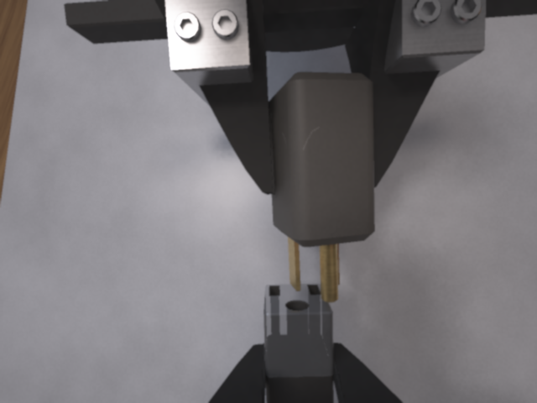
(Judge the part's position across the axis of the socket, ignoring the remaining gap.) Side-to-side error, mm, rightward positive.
8 mm

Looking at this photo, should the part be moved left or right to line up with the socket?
It should be moved left.

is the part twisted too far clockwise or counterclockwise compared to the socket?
counterclockwise

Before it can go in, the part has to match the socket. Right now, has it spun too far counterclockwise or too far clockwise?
counterclockwise
